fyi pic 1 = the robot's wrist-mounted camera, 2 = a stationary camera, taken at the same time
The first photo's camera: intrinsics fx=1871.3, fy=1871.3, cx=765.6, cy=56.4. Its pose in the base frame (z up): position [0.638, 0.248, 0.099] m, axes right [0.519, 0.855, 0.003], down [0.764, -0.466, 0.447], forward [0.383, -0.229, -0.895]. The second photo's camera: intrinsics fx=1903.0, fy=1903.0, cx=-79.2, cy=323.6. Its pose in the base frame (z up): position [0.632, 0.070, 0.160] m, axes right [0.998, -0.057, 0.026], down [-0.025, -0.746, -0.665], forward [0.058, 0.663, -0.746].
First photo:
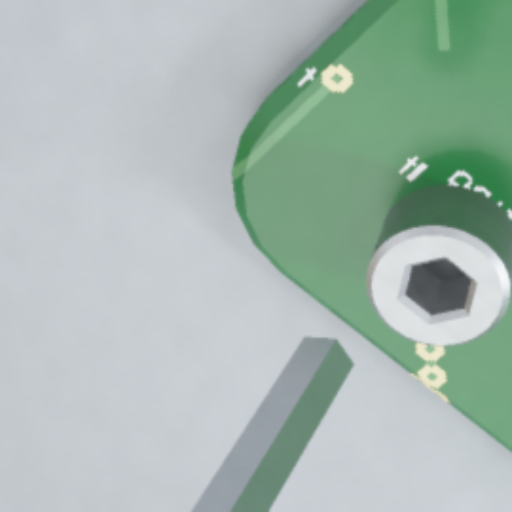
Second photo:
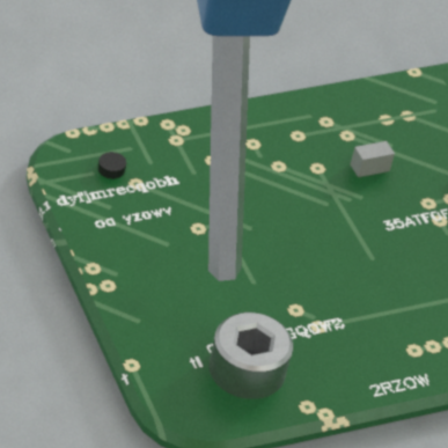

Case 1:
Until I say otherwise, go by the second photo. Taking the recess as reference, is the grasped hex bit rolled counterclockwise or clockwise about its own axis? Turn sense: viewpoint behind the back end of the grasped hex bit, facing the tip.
Clockwise
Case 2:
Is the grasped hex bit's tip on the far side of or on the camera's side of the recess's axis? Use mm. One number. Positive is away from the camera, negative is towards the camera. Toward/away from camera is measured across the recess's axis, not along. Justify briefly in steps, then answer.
The second photo: tip at x=225, y=270, recess at x=254, y=339
The first photo: tip at x=323, y=360, recess at x=437, y=291
Let g be the gap along the axis, d the offset away from the second photo's camera, and s the offset to the right in the second photo
s ≈ -4.5 mm
In the second photo it looks 6.1 mm out along the axis: 0.68 g + 0.74 d + 0.01 s = 6.1
In the first photo it looks 4.8 mm out along the axis: 0.57 g - 0.41 d + 0.71 s = 4.8
Solving: g = 12.0 mm, d = -2.8 mm
Final answer: -2.8
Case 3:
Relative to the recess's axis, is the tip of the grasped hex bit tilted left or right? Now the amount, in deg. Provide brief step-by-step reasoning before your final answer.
Tip at x=225, y=270
30 mm back along its center line: x=231, y=50
If it were straight, that would be at x=273, y=41
The difference has a component of 39.1 px left
At about 11.28 px/mm, that's 39.1 / 11.28 = 3.5 mm
Its back end leans asin(3.5 / 30) = 7° that way, so its tip points right
Final answer: Right, 7 degrees
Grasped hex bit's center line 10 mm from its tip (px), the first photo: x=256, y=470
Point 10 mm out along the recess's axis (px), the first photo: x=408, y=396
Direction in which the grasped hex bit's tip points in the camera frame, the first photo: [0.09, -0.36, 0.93]
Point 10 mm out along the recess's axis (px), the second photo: x=269, y=274
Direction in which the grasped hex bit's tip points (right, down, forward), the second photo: [0.10, 0.63, 0.77]
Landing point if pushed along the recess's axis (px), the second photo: x=208, y=348
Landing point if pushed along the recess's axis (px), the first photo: x=367, y=235
